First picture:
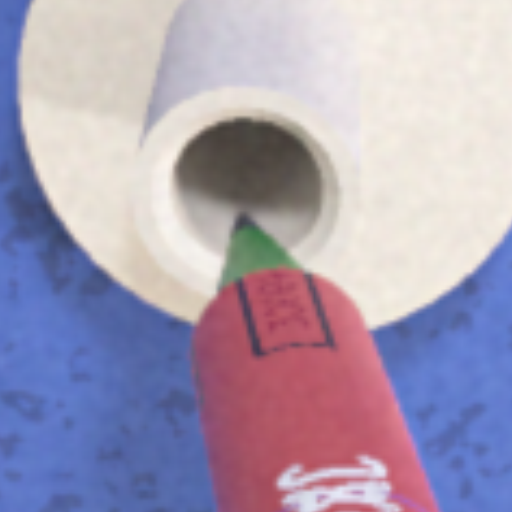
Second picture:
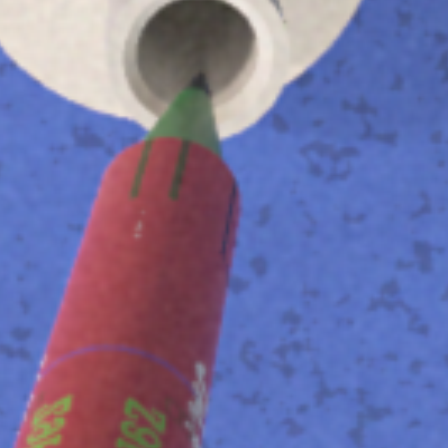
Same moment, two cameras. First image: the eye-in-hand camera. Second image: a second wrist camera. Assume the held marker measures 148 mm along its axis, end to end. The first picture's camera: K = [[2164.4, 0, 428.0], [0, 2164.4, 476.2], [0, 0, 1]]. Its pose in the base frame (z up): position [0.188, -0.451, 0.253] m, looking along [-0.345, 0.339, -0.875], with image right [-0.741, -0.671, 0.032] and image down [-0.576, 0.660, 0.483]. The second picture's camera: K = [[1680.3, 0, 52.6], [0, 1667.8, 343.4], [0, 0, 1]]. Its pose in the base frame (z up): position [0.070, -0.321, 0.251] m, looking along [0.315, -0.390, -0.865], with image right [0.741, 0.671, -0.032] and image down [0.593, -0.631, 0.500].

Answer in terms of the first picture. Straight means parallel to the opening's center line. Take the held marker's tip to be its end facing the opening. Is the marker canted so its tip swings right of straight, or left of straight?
Left
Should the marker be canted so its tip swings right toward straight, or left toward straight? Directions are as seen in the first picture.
Right
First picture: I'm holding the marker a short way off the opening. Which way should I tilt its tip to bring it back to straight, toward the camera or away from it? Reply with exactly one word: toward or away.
toward
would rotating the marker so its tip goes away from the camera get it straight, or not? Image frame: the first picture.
no
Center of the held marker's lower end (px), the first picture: x=242, y=220
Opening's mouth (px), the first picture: x=246, y=197
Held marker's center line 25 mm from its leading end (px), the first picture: x=266, y=303
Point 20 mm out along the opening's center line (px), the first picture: x=238, y=267
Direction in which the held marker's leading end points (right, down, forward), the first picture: [-0.17, -0.44, 0.88]
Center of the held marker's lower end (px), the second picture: x=200, y=78
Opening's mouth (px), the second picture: x=197, y=58
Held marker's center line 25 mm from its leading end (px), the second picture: x=181, y=155
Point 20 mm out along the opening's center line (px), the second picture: x=204, y=110
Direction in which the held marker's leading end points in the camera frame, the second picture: [0.17, -0.53, 0.83]
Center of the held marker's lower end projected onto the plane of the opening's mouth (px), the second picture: x=198, y=59
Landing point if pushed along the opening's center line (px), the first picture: x=245, y=195
